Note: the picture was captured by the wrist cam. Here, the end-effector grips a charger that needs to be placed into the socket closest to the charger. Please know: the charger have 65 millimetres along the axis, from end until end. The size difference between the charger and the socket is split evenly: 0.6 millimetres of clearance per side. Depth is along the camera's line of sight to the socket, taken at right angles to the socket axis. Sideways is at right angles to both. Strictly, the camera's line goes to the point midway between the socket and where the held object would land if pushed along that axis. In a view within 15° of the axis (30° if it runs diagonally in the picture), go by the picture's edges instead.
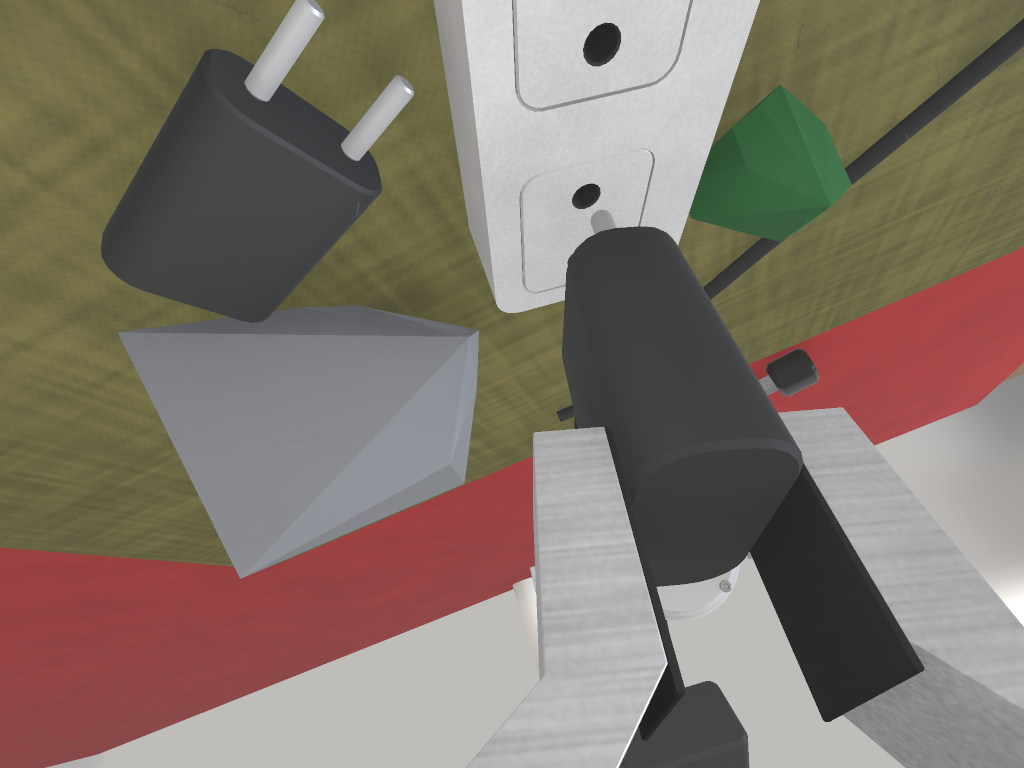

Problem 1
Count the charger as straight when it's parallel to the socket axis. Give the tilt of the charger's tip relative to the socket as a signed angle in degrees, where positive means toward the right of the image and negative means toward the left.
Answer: +4°
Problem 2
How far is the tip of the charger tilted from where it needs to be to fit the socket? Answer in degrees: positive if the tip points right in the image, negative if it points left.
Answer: +4°
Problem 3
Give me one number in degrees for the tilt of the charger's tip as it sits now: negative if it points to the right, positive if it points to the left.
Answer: -4°
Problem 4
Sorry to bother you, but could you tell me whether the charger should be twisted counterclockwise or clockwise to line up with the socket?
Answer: Counterclockwise
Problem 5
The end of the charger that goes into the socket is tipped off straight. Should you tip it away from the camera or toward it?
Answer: toward
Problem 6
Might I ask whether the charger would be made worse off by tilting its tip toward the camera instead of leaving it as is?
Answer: No
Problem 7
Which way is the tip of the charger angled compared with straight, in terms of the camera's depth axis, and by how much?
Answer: Away from the camera, 19°
